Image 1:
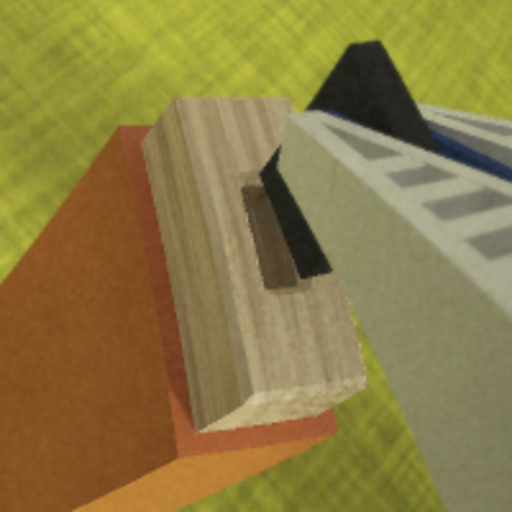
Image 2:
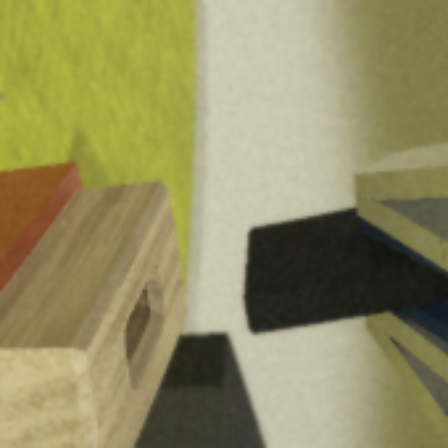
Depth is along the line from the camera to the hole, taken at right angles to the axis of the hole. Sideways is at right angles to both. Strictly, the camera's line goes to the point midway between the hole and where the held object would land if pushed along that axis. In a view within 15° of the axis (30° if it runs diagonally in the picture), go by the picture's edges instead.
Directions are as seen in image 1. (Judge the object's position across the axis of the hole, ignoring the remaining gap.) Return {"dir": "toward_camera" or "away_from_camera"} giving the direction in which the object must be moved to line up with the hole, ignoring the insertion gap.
{"dir": "away_from_camera"}
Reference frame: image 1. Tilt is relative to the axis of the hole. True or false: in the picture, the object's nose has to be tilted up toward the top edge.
True
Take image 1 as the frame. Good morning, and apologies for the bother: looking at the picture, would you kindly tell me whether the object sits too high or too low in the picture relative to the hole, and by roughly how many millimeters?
Too low, by 1 mm
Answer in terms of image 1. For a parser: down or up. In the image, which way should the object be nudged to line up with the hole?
up
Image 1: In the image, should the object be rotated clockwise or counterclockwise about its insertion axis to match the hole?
clockwise
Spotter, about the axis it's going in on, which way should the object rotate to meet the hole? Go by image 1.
Clockwise
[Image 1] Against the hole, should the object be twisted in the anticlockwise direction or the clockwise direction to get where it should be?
clockwise
